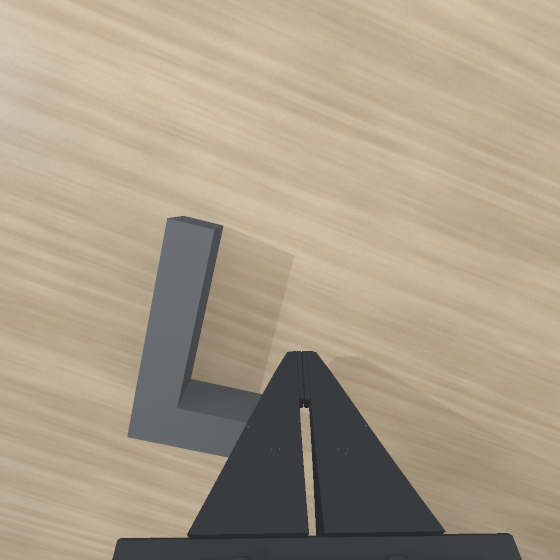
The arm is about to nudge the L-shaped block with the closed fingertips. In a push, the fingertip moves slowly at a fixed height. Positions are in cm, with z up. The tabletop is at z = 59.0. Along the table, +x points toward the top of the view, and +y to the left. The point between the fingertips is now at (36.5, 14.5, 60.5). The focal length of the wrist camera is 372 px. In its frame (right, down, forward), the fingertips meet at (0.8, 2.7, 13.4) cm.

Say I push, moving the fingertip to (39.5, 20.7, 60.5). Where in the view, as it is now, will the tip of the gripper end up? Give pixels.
(120, 272)

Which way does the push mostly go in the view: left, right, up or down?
left

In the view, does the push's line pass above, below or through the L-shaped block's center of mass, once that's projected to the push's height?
Above it

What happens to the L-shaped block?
It slides, and turns counterclockwise by about 35° (seen from above).
